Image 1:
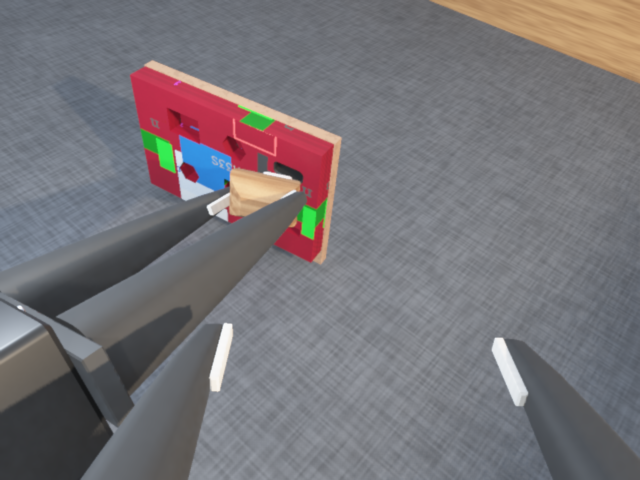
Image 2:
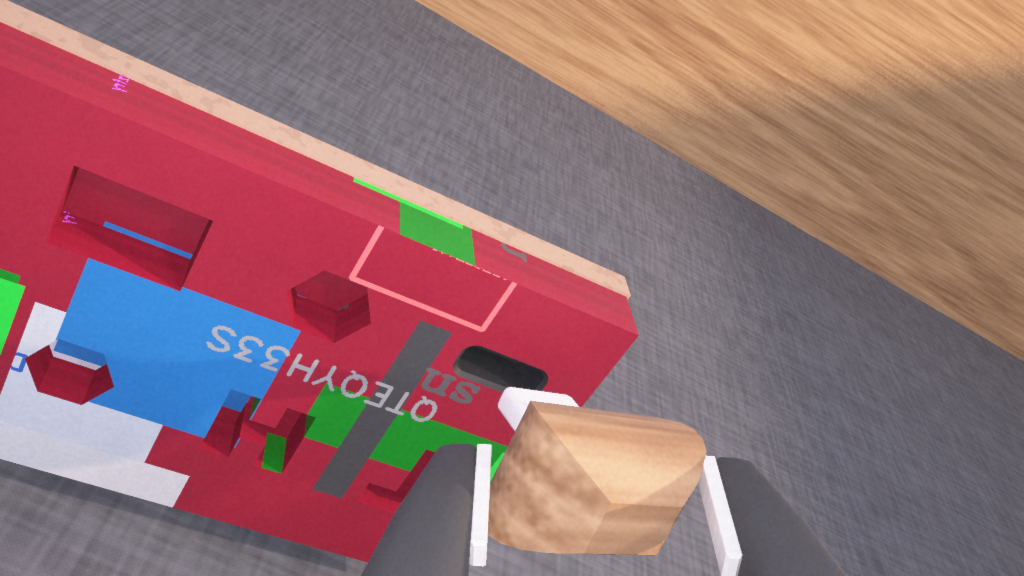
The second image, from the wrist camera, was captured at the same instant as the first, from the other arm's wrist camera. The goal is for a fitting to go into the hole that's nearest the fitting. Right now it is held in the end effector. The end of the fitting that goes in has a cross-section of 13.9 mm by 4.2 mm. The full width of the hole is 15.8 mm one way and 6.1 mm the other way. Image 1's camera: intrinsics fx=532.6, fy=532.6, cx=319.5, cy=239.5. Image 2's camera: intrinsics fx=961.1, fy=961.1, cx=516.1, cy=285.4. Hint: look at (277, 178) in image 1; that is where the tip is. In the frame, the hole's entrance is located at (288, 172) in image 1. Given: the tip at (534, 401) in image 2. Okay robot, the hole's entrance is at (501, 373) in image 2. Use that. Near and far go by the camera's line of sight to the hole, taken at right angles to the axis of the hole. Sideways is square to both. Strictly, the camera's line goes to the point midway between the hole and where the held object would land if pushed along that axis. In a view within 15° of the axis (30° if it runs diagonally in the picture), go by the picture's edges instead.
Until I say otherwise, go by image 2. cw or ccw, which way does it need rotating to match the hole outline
cw
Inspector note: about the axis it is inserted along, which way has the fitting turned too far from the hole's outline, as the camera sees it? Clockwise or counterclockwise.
counterclockwise
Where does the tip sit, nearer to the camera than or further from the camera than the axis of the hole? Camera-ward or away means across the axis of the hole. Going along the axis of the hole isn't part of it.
Nearer
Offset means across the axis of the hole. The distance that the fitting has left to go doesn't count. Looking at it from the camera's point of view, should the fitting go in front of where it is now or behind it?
behind
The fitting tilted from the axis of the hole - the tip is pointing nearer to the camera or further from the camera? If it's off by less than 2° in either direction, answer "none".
none
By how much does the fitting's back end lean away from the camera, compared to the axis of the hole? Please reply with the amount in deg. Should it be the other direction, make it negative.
-1.4
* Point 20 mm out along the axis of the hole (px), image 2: (511, 455)
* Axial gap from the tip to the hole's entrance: 12 mm
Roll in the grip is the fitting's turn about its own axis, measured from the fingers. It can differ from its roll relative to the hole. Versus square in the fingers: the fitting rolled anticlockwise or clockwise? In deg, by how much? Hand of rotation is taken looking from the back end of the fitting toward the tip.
Clockwise, 22.4°
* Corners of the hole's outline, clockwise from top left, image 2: (470, 345), (548, 376), (530, 399), (453, 370)
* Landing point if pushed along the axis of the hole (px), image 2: (526, 354)
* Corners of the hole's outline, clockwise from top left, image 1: (274, 161), (302, 173), (301, 183), (274, 171)
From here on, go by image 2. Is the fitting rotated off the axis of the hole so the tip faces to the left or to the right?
Left
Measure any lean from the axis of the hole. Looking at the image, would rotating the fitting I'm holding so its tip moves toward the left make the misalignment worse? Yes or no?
Yes
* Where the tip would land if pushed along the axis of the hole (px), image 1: (291, 164)
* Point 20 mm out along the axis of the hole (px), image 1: (264, 194)
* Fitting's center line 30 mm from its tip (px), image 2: (628, 522)
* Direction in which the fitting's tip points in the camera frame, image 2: [-0.43, -0.48, 0.77]
